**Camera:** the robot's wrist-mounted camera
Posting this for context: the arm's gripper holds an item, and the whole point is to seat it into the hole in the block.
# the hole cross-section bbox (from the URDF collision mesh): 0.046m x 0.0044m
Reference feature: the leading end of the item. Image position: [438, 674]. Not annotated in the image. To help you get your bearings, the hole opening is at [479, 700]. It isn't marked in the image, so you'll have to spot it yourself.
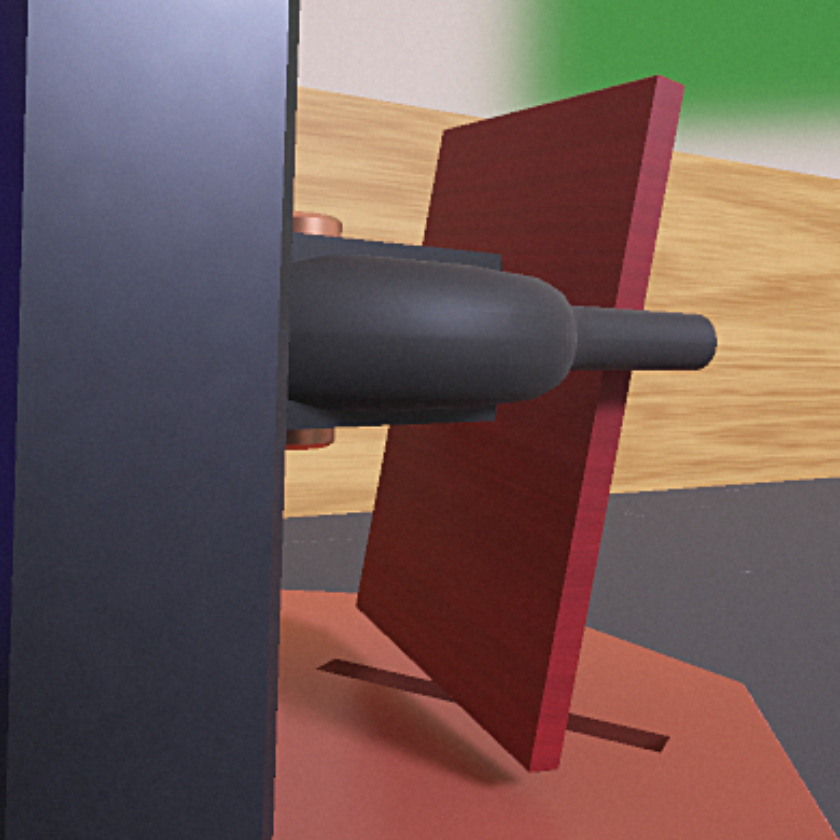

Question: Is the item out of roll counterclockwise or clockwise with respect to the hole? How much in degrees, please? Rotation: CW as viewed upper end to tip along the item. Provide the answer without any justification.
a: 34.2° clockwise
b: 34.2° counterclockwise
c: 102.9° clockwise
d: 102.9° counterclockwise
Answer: a
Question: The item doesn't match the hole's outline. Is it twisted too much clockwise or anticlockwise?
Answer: clockwise
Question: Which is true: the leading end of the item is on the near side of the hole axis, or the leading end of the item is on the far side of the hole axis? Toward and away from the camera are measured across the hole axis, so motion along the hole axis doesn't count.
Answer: near side
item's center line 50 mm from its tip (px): [514, 263]
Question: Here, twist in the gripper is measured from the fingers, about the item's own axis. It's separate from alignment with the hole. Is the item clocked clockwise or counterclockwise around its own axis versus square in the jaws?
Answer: clockwise
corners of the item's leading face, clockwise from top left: [355, 607], [378, 607], [558, 770], [528, 774]
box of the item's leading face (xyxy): [355, 607, 558, 774]
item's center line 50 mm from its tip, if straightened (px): [453, 256]
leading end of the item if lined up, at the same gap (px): [480, 667]
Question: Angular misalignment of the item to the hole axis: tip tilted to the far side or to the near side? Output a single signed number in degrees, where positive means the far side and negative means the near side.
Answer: -0.5
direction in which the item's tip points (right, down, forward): [-0.18, 0.98, 0.00]
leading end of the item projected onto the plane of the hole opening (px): [437, 708]
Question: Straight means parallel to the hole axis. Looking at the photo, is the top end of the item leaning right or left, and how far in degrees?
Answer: Right, 8.4°
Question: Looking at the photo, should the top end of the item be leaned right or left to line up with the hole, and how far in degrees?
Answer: Left, 8.4°
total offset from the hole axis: 6 mm
